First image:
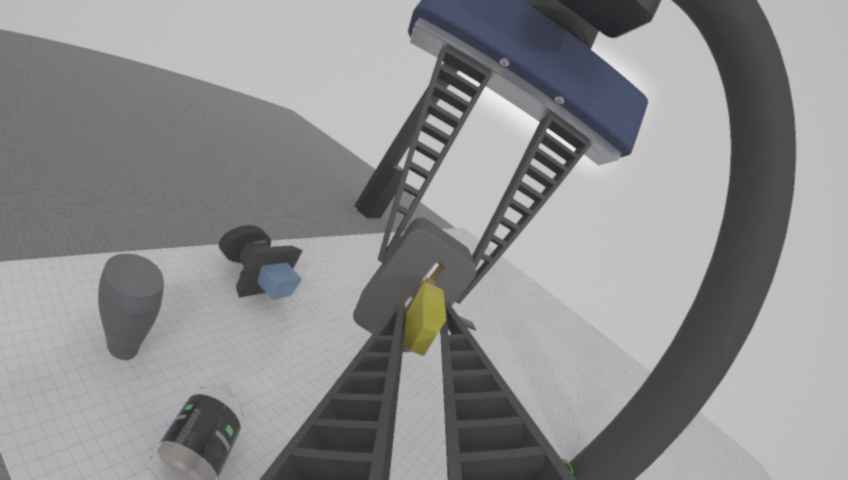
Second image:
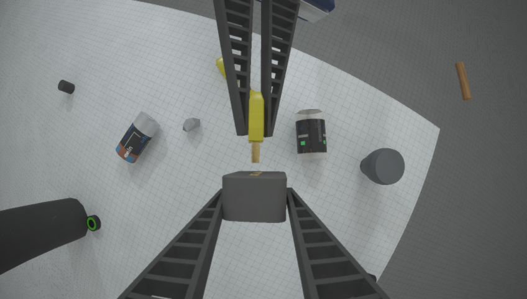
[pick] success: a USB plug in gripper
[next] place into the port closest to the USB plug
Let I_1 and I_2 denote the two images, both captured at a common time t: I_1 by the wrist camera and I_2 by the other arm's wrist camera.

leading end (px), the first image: (424, 290)
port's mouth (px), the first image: (432, 274)
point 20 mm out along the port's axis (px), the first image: (432, 292)
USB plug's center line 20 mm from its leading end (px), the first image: (424, 311)
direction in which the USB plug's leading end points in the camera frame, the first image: [0.01, -0.27, 0.96]
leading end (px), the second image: (255, 162)
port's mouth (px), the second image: (254, 174)
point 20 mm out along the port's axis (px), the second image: (254, 139)
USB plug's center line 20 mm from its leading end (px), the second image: (255, 129)
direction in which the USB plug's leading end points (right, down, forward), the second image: [-0.01, 1.00, -0.04]
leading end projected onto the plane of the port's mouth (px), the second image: (255, 174)
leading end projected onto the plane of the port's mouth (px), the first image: (425, 284)

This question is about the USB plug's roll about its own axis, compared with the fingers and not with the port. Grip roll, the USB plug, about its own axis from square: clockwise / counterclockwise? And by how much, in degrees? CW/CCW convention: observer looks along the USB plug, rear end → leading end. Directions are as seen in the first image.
28° clockwise

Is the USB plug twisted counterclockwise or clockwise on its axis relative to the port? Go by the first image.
counterclockwise

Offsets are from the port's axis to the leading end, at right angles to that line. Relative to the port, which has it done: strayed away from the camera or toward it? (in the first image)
away

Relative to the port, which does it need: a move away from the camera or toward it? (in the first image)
toward

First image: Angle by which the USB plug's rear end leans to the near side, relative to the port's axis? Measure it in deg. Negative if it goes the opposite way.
0
